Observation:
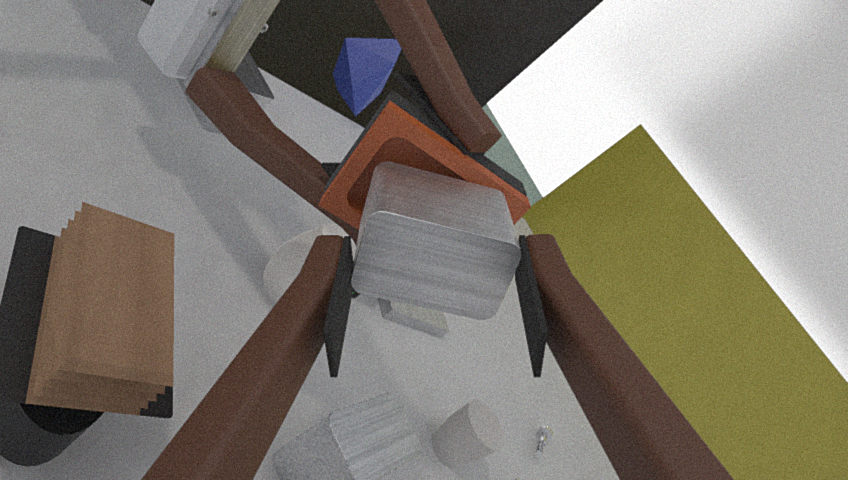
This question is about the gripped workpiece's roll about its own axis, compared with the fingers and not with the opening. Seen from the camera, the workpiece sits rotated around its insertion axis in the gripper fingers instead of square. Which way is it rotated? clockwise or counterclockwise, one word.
clockwise
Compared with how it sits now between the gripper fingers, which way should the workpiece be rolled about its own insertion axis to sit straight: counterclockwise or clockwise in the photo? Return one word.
counterclockwise
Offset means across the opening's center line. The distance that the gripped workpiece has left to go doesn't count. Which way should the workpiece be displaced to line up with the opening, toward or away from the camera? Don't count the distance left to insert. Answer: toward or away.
toward
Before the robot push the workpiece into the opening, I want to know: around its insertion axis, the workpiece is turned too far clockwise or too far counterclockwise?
Too far counterclockwise
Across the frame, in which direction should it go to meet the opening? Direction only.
left
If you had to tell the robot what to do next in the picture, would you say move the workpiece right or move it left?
I'd say move it left.
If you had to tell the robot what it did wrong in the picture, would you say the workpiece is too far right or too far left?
I'd say it's too far right.
